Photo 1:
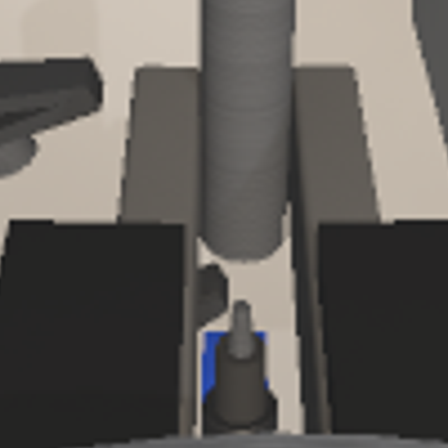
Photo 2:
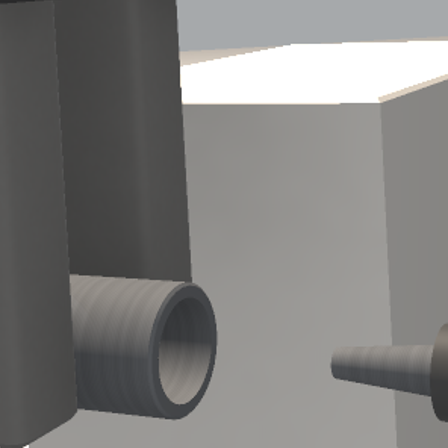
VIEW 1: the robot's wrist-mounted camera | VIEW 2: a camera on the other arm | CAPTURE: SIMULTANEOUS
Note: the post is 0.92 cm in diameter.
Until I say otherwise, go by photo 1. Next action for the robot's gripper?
It's lined up and straight, so push it straight on.
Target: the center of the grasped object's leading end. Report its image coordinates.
(242, 235)
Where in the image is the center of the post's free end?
(241, 305)
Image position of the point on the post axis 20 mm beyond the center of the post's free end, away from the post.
(243, 214)
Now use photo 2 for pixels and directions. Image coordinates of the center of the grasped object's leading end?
(186, 350)
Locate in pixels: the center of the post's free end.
(337, 362)
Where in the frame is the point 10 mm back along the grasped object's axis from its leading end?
(96, 342)
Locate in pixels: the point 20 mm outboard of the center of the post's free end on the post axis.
(145, 347)
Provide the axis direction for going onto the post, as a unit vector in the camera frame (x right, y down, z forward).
[0.92, -0.03, -0.38]
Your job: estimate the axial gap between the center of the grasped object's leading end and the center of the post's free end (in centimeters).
1.55 cm
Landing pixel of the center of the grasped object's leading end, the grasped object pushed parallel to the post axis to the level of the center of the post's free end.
(337, 362)
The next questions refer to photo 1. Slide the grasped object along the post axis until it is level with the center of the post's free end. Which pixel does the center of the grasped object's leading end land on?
(241, 305)
